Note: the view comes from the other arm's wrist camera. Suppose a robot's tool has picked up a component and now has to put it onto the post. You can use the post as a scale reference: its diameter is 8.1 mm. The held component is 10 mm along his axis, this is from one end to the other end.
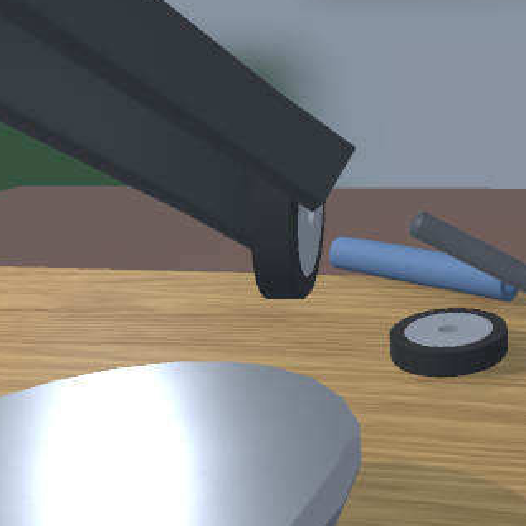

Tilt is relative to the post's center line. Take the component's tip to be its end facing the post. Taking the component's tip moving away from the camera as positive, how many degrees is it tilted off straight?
-15°
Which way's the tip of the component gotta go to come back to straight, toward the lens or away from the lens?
Away
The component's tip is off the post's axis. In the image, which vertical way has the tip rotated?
Up
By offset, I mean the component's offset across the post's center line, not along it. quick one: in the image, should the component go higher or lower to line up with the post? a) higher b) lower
a
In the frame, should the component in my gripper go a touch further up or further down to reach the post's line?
up
